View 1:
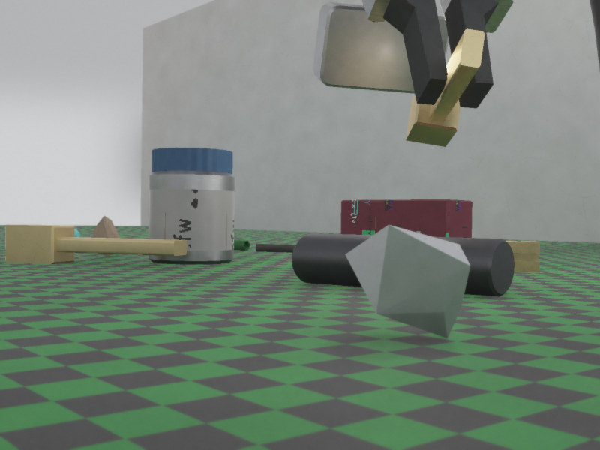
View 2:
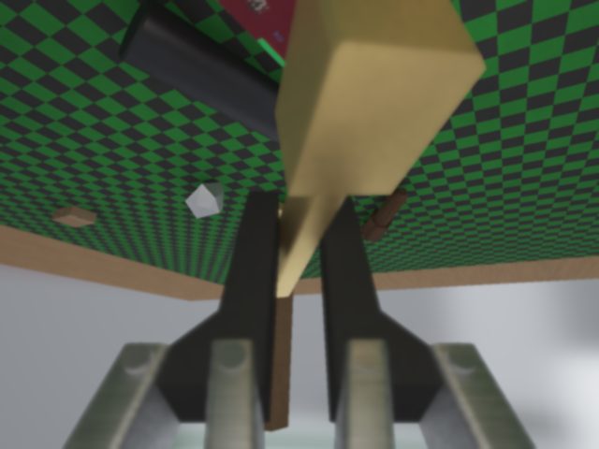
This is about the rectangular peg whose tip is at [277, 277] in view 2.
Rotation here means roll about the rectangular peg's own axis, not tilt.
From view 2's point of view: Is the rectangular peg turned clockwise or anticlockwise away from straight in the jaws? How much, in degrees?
anticlockwise, 9 degrees
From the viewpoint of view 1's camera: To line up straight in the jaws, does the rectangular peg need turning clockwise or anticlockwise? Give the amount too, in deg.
anticlockwise, 9 degrees
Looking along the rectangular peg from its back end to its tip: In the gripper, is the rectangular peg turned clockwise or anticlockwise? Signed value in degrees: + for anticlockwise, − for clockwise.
+9
